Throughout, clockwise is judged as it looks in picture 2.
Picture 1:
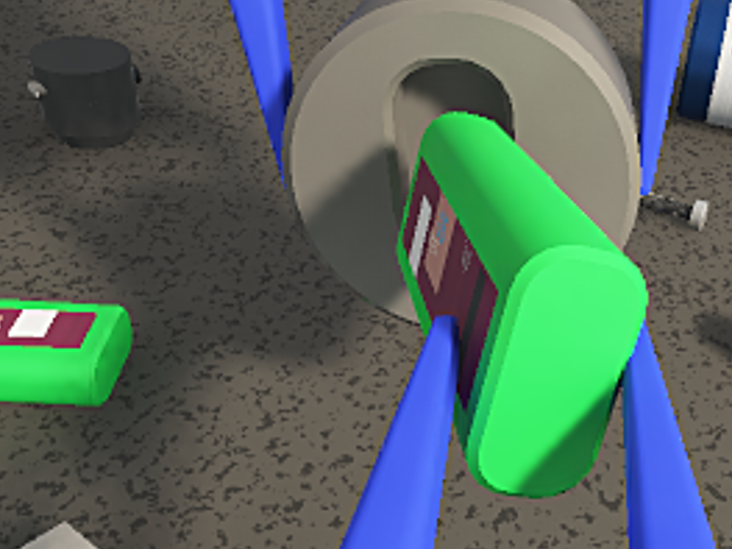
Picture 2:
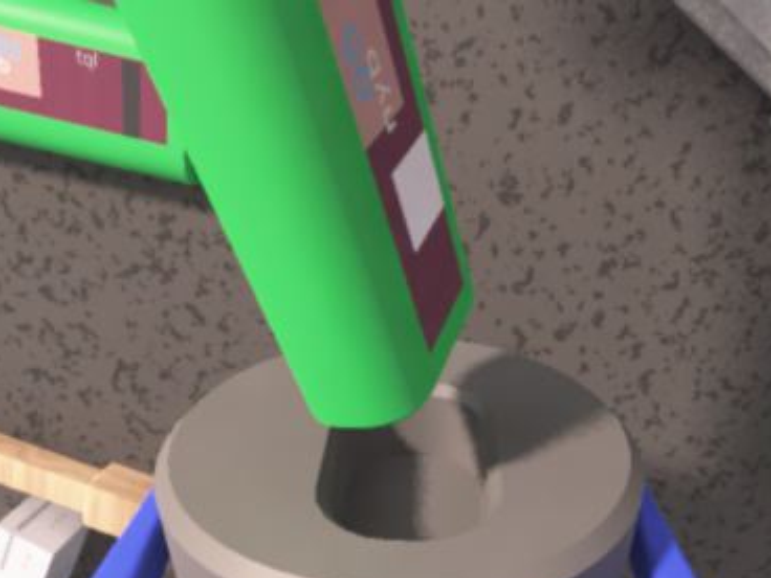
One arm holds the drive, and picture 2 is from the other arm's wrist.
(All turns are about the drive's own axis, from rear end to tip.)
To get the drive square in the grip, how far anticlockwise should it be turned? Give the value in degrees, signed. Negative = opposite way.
17
